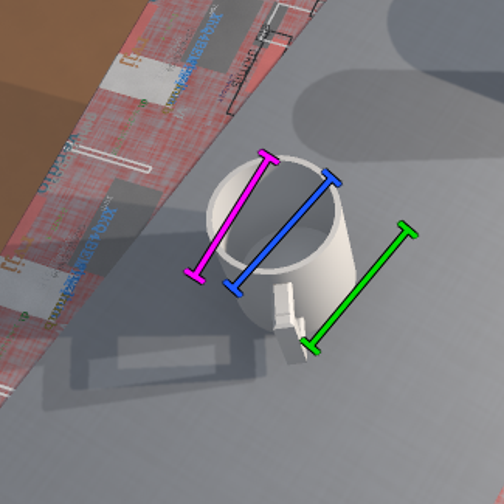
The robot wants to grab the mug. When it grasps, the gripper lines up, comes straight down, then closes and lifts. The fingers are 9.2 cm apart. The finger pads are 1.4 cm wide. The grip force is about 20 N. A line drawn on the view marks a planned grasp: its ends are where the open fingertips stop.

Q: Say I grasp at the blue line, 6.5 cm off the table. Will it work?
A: Yes
